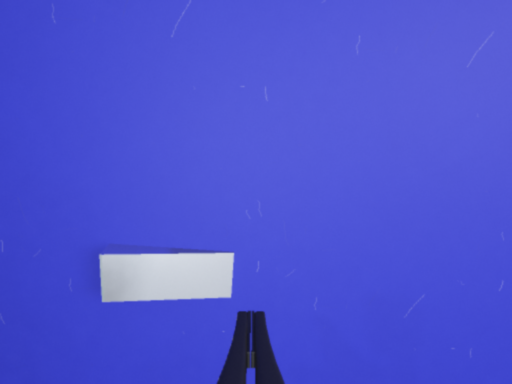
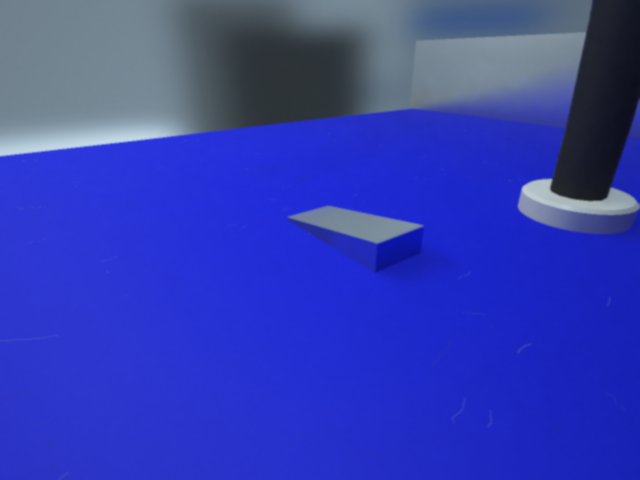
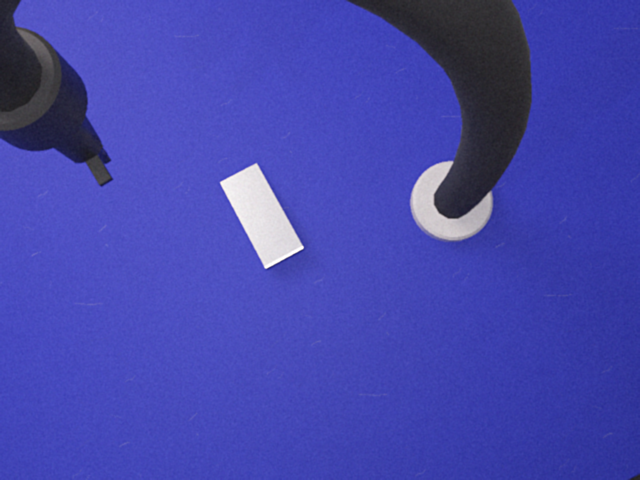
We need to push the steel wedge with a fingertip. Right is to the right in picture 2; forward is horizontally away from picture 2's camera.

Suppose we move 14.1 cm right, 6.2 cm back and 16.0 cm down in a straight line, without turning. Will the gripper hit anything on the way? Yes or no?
No
